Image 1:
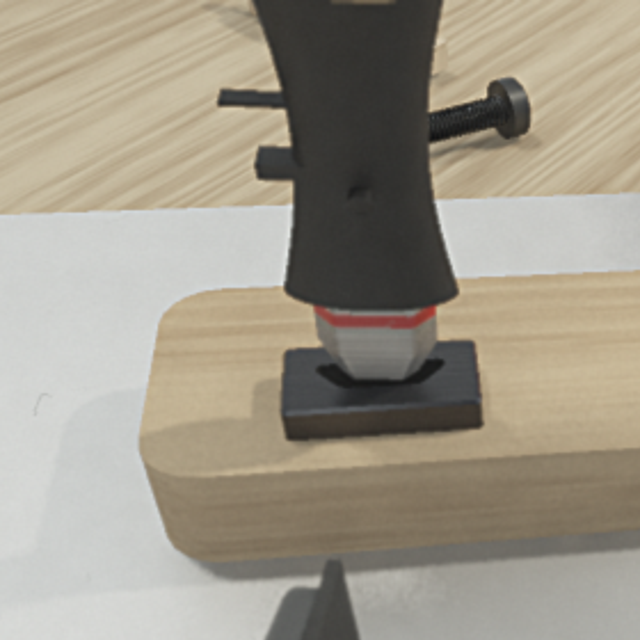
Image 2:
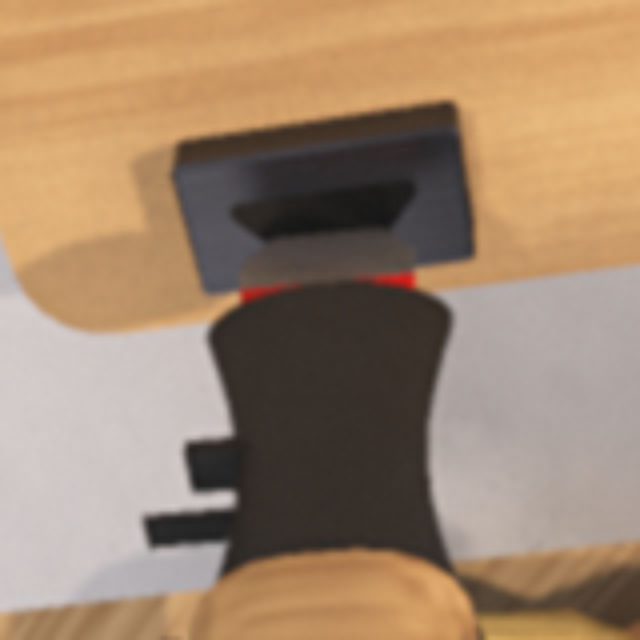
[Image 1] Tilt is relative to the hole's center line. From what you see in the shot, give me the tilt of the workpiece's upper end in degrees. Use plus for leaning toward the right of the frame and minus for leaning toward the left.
2°
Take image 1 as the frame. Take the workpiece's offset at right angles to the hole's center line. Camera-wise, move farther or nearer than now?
Farther
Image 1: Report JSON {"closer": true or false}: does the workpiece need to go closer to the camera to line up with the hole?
{"closer": false}
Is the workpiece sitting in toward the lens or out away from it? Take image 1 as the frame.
in
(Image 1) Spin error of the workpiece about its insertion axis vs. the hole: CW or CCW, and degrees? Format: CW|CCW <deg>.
CW 4
